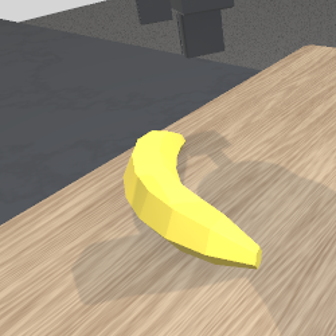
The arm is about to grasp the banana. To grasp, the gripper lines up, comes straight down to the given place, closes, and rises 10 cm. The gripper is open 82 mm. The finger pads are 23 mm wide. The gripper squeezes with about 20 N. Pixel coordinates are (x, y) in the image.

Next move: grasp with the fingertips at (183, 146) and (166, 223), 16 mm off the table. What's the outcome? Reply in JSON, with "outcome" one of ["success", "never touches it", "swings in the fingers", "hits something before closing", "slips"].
{"outcome": "hits something before closing"}
